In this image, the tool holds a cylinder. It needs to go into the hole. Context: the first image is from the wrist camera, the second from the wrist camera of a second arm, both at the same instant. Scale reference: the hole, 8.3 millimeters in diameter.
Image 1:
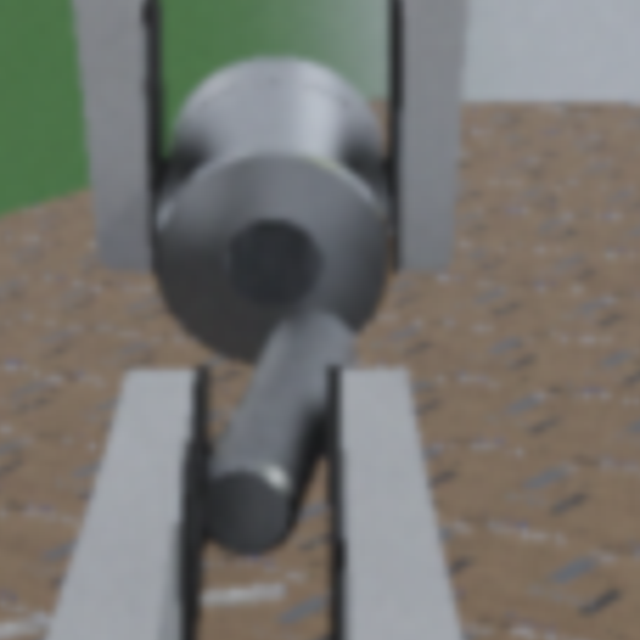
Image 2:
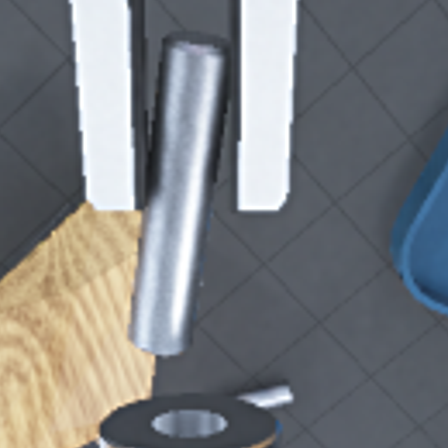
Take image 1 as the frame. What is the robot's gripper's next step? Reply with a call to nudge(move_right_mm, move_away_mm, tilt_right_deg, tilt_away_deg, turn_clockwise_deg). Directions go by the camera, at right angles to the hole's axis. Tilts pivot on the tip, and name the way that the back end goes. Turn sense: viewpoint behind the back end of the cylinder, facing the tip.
nudge(-3.6, -4.4, 9, 8, 0)
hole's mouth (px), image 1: (273, 262)
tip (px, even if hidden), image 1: (315, 351)
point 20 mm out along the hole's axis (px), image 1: (270, 370)
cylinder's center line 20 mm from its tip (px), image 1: (276, 439)
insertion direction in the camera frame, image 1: [-0.05, -0.47, 0.88]
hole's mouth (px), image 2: (189, 423)
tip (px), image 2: (159, 343)
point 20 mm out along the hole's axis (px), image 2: (187, 247)
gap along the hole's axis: 8 mm
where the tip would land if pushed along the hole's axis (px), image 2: (160, 409)
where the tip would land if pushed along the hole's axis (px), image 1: (314, 310)
